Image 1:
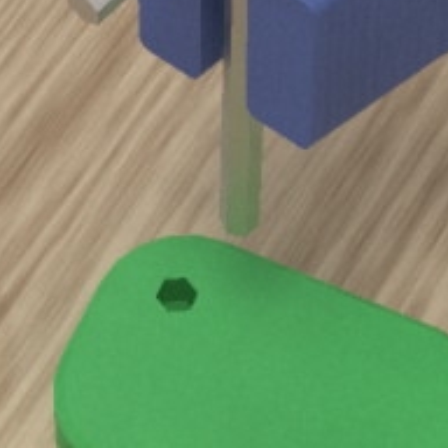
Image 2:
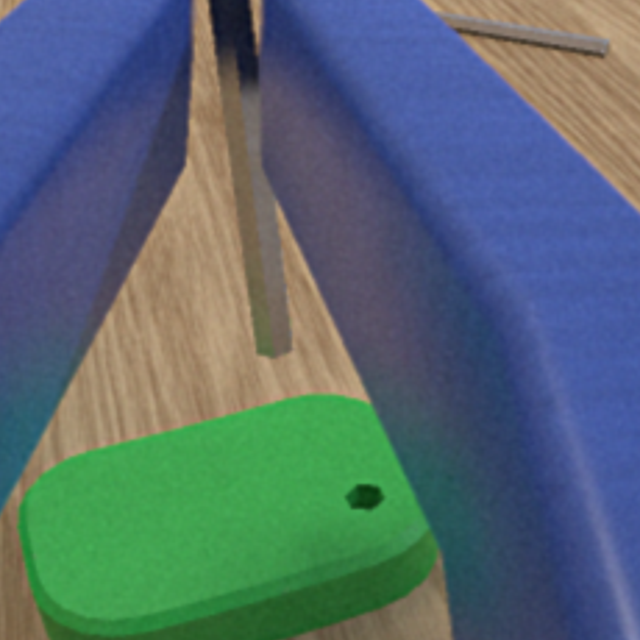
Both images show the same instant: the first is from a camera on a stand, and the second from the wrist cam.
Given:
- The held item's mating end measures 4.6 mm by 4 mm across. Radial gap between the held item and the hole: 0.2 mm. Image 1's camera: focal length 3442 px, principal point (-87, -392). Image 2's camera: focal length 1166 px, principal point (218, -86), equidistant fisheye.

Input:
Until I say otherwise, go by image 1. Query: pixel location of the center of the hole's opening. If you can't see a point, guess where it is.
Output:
(177, 294)

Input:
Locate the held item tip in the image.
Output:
(239, 221)

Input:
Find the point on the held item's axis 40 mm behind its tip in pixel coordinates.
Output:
(245, 24)

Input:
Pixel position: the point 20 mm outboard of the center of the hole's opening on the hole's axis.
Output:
(177, 208)

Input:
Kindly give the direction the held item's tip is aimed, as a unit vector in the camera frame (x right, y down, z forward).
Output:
[0.05, 0.65, 0.76]

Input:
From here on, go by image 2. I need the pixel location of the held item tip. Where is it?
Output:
(274, 348)

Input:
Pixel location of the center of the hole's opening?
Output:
(365, 497)

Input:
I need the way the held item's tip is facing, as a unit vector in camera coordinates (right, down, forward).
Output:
[0.12, 0.95, 0.27]

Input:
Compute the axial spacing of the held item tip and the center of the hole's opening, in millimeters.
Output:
25.6 mm

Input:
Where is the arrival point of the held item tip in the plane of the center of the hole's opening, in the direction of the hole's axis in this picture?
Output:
(295, 508)

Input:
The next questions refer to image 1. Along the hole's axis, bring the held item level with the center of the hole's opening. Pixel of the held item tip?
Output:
(235, 333)

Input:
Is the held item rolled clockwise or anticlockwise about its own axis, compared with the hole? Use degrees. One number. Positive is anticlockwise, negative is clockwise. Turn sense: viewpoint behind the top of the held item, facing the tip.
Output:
-17

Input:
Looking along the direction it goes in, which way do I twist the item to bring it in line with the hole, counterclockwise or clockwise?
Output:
Twist it 17° counterclockwise.

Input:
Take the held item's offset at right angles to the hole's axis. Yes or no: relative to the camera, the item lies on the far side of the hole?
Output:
No

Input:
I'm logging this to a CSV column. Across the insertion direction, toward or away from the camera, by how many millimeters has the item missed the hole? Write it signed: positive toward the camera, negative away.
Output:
4.8

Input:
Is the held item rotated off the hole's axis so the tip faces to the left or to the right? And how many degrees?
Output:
0°

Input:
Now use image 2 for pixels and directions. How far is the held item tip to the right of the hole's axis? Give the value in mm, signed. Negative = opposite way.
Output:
-8.5

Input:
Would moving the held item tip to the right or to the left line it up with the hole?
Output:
Right
